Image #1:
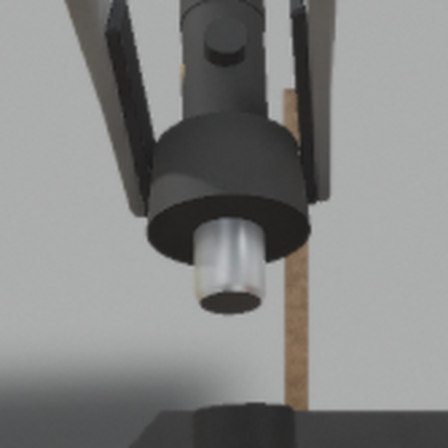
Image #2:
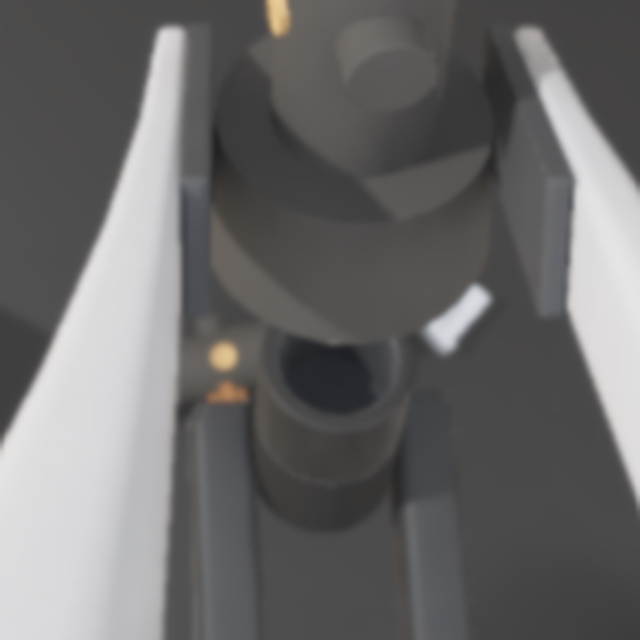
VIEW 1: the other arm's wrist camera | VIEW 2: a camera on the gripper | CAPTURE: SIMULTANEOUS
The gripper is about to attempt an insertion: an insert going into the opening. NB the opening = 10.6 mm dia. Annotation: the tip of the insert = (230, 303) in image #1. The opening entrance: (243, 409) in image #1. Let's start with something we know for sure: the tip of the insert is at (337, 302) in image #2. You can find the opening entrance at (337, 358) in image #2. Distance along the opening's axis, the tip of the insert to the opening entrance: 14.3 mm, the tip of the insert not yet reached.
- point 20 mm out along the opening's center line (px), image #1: (238, 266)
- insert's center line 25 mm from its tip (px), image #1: (226, 143)
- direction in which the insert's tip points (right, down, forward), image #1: [0.03, 0.94, -0.34]
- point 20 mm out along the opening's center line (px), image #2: (354, 246)
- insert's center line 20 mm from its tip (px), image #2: (351, 144)
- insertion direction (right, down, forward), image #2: [-0.02, 0.63, 0.78]
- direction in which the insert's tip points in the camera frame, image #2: [-0.01, 0.73, 0.68]
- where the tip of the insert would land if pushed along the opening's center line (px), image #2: (326, 378)
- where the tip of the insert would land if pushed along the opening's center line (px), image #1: (234, 408)

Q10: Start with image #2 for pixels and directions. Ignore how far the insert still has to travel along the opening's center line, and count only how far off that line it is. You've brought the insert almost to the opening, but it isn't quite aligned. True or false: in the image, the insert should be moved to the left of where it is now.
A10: False

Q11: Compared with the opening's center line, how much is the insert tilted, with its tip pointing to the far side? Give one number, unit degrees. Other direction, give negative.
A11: -7.9

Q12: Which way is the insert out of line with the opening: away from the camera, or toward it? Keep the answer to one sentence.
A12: It is out of line toward the camera.

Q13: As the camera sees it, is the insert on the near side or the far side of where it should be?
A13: the near side
